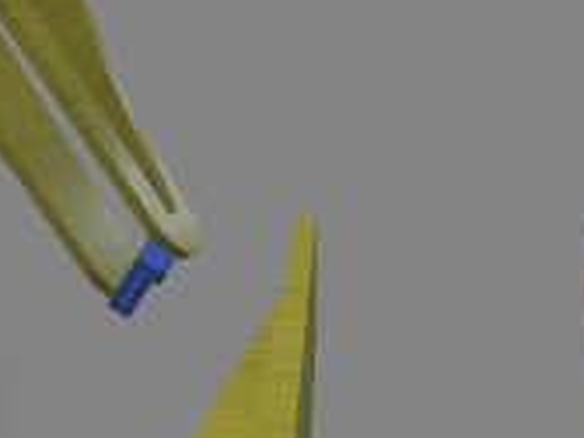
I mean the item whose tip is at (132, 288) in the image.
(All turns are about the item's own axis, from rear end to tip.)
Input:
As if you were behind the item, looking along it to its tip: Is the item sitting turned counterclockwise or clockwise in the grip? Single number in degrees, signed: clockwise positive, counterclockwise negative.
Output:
20
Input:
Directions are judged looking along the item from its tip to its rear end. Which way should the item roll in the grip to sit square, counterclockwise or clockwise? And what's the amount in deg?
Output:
Clockwise, 20°
